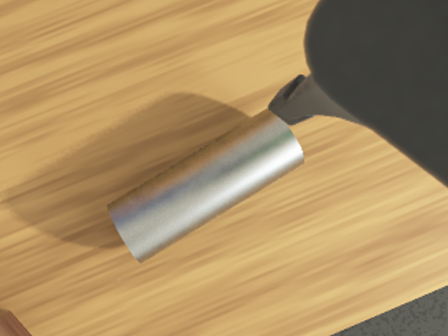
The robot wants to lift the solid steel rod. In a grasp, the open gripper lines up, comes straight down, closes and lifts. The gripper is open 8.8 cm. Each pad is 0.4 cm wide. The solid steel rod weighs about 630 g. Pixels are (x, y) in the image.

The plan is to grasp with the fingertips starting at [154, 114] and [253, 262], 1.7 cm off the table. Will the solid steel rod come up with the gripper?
Yes
